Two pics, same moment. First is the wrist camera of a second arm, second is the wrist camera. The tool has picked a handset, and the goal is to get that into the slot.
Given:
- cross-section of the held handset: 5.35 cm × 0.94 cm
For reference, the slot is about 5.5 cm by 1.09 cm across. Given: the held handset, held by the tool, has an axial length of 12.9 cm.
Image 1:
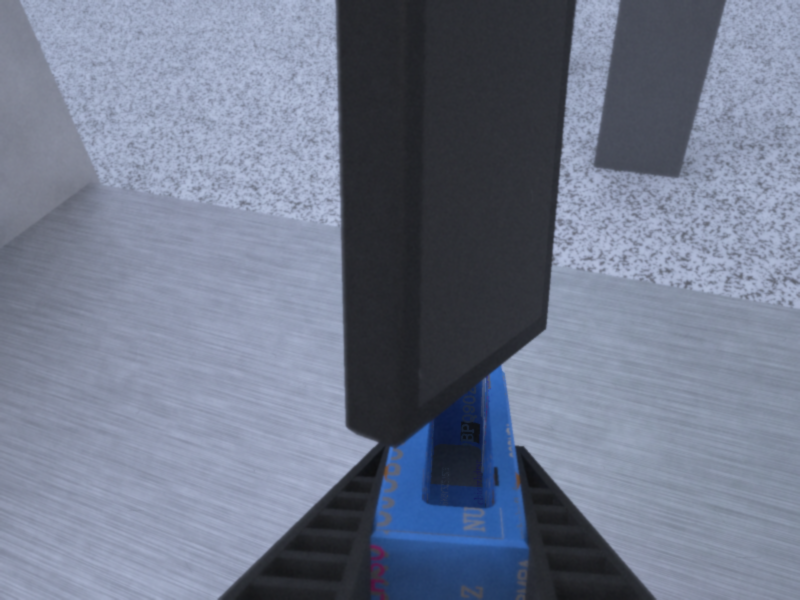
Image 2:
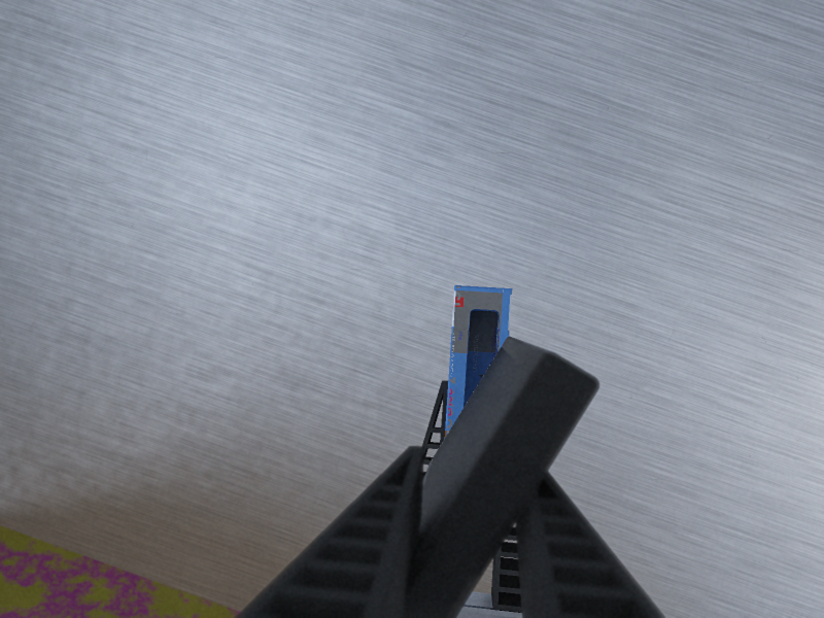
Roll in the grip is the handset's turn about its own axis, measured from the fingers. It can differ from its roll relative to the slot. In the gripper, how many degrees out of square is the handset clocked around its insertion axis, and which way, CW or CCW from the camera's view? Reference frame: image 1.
28° CW
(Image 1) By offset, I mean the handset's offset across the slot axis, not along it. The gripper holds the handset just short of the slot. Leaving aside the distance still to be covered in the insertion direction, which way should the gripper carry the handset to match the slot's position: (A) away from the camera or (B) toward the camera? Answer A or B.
A
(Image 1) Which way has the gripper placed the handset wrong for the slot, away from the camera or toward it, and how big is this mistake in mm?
Toward the camera, 6.8 mm.
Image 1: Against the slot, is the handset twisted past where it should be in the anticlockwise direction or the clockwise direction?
clockwise
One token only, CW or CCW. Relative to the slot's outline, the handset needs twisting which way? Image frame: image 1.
CCW
